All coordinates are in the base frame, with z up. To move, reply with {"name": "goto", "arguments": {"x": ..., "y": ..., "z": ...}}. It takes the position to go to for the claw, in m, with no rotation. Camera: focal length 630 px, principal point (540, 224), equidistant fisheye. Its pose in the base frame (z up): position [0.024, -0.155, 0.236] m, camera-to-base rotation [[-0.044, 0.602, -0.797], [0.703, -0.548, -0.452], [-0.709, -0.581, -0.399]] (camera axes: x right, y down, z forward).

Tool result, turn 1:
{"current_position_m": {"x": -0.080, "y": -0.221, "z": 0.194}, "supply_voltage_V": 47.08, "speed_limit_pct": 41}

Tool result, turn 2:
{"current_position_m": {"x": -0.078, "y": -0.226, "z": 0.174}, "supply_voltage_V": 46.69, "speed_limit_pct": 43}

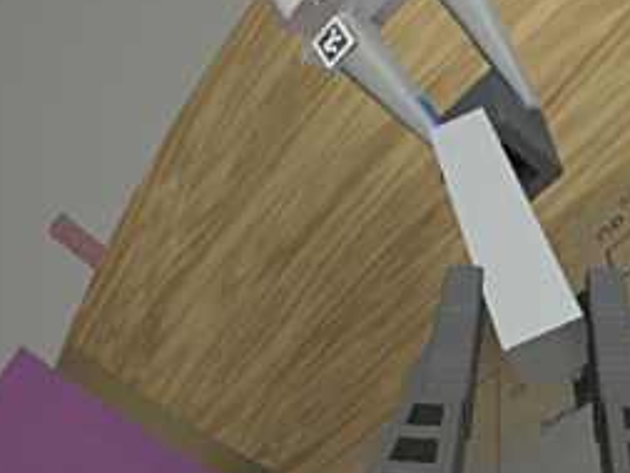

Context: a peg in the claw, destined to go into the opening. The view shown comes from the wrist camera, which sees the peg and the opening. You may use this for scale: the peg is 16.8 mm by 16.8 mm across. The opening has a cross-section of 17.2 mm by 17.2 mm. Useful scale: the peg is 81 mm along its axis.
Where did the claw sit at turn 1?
{"x": -0.080, "y": -0.221, "z": 0.194}
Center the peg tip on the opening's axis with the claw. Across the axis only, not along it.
{"name": "goto", "arguments": {"x": -0.080, "y": -0.229, "z": 0.156}}
